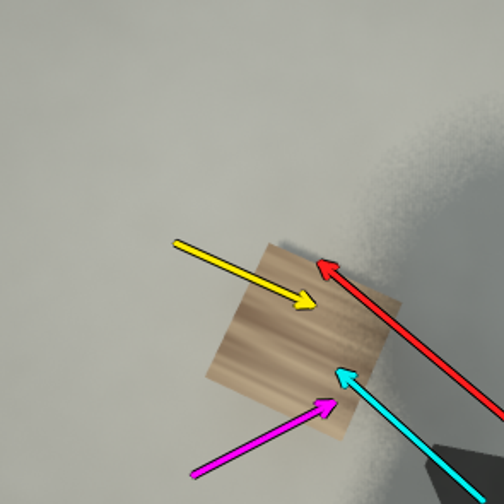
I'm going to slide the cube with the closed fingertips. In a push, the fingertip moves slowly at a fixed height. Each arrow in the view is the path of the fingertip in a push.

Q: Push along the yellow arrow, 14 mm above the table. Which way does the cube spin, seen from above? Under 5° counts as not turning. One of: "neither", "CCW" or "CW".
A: CW
